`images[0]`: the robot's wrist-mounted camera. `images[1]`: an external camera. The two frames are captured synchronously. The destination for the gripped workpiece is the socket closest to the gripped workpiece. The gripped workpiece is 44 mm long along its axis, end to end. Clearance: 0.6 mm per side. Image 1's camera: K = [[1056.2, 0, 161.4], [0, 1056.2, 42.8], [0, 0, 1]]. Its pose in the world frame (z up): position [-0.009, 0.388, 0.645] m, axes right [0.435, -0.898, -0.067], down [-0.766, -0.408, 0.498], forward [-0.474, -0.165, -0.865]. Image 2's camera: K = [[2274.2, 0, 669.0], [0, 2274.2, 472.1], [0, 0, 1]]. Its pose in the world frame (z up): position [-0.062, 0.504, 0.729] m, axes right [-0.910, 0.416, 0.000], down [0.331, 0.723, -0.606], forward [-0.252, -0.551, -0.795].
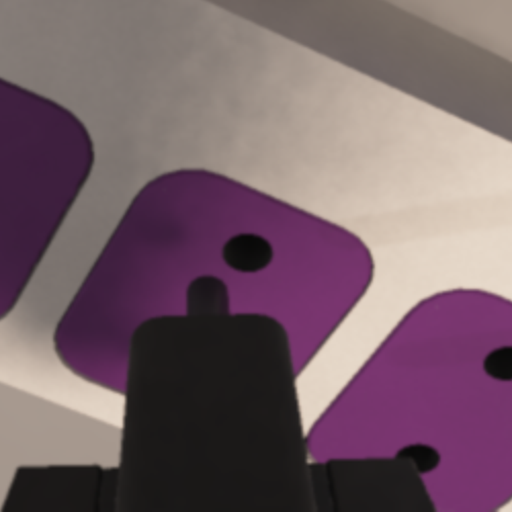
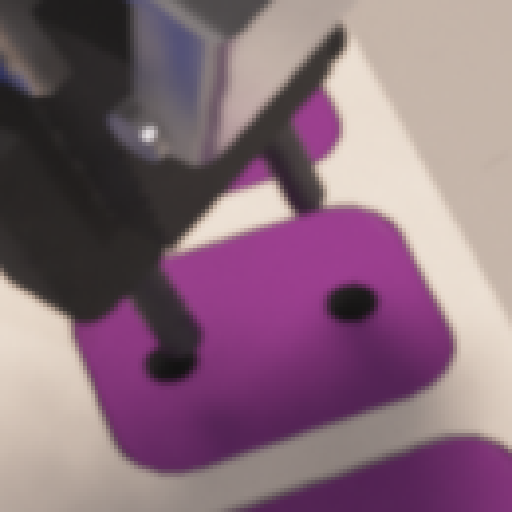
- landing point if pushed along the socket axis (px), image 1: (212, 309)
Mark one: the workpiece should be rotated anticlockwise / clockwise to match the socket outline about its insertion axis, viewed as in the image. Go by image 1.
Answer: clockwise
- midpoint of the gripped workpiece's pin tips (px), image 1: (210, 369)
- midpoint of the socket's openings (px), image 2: (262, 332)
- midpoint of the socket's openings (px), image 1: (208, 309)
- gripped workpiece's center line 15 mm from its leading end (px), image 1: (213, 466)
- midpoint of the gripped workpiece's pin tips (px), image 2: (246, 269)
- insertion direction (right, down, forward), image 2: [0.00, 0.61, 0.80]
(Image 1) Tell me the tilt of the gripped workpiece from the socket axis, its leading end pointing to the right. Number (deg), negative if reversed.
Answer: -2
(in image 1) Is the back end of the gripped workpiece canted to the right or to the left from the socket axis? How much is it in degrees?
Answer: 2° right
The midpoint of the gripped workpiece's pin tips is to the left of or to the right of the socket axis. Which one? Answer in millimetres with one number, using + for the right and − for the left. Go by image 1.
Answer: 0
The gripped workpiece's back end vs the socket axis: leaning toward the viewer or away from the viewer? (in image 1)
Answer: toward
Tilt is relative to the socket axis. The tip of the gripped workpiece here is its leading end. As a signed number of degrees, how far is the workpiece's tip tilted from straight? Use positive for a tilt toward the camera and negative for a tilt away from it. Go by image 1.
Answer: -12°
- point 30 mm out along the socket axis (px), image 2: (215, 113)
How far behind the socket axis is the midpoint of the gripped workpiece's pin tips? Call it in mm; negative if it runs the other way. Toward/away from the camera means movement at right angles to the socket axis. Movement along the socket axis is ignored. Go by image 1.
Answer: 0
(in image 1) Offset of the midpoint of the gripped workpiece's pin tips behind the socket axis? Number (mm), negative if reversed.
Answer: 0
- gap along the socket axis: 9 mm
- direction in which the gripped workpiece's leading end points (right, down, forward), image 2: [0.17, 0.49, 0.86]
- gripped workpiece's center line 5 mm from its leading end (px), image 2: (229, 240)
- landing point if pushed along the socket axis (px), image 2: (259, 329)
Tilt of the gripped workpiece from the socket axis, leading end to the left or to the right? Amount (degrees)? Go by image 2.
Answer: 11° right
